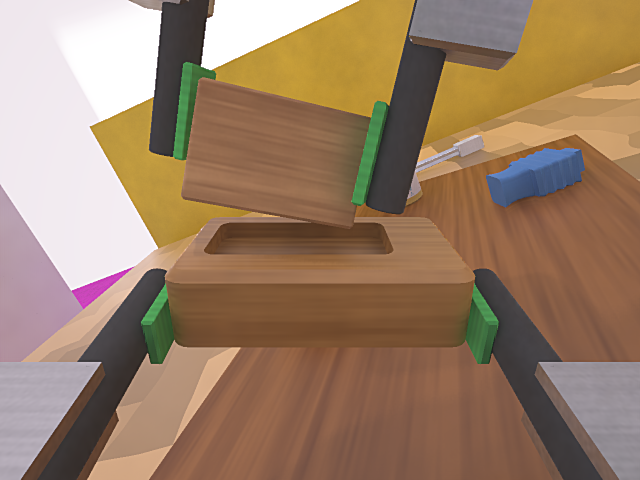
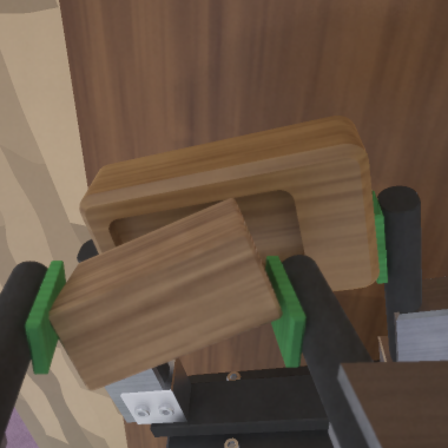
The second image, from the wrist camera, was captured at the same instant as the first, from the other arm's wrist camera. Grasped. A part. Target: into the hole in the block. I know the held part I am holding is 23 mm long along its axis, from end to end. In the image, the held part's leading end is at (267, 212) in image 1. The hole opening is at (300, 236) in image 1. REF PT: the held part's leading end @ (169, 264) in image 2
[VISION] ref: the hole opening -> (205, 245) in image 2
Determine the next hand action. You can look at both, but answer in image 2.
Swing the part's rear end 3° left and 18° to the far side, pivoting on its leading end. Roll it 9° clockwise, as seen from its rear end. Shift the part 0.66 cm right and 0.26 cm to the near side. Then push it straight in.
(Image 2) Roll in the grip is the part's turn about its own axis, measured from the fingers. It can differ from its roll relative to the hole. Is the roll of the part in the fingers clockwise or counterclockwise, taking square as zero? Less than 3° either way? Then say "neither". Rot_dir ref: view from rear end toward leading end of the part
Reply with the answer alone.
Counterclockwise
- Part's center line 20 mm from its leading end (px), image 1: (284, 121)
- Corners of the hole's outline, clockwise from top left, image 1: (222, 222), (381, 222), (396, 254), (200, 254)
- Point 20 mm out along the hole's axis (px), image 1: (298, 146)
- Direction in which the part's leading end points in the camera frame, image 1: [-0.19, 0.98, 0.10]
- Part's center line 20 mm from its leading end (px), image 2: (164, 307)
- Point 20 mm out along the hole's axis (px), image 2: (195, 310)
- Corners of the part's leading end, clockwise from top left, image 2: (80, 265), (232, 199), (260, 264), (112, 324)
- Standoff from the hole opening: 0.56 cm
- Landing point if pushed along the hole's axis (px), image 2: (173, 248)
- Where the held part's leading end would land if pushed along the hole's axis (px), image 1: (269, 236)
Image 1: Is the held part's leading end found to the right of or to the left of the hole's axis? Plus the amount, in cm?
Left, 0.70 cm
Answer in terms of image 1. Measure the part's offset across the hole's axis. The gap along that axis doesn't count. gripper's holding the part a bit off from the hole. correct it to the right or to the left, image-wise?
to the right
